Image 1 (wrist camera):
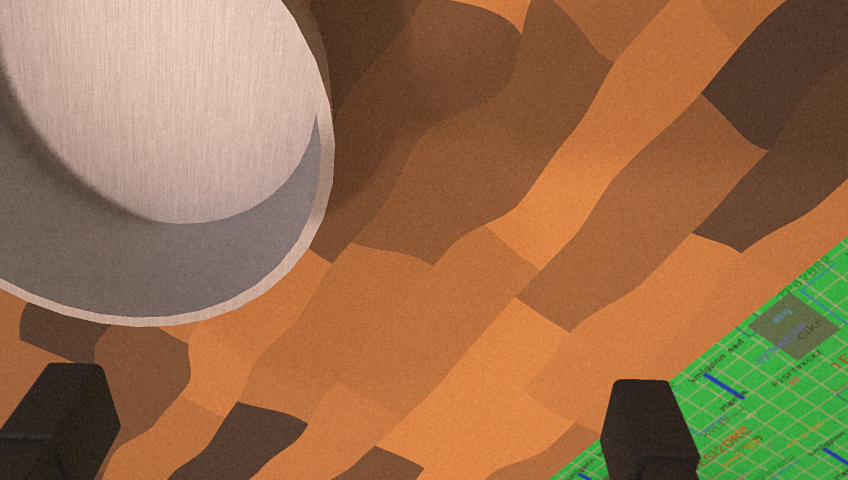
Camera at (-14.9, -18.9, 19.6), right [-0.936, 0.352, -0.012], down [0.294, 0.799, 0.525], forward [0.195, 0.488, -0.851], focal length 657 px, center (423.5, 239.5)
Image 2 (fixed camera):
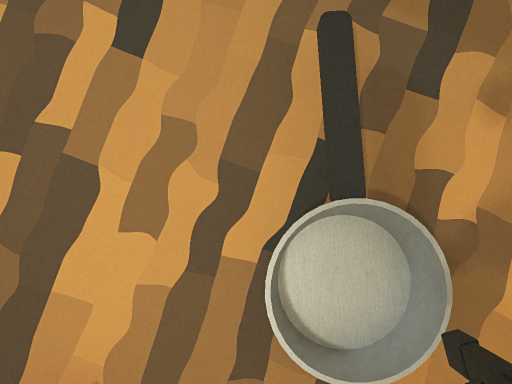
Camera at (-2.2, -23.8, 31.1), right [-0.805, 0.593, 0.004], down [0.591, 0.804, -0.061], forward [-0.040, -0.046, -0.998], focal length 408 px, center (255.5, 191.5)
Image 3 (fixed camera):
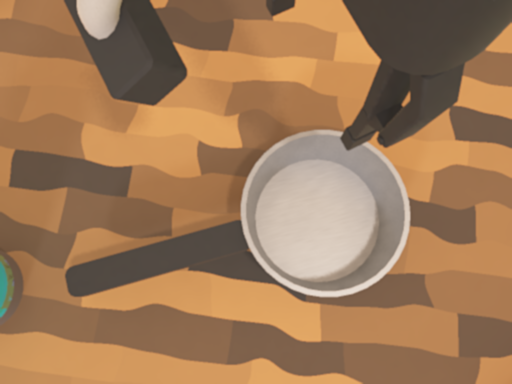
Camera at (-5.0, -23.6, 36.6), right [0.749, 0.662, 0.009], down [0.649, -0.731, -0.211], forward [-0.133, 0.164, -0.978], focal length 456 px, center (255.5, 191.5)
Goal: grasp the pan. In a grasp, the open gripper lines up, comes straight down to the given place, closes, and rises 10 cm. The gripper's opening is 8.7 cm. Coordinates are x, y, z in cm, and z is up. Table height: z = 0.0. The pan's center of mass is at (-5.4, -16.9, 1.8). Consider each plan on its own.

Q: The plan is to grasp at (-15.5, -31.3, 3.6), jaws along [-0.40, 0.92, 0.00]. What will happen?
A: It slips out as the fingers close.

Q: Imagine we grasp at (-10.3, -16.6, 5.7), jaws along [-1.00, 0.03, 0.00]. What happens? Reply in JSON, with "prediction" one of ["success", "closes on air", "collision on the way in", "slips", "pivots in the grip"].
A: {"prediction": "closes on air"}
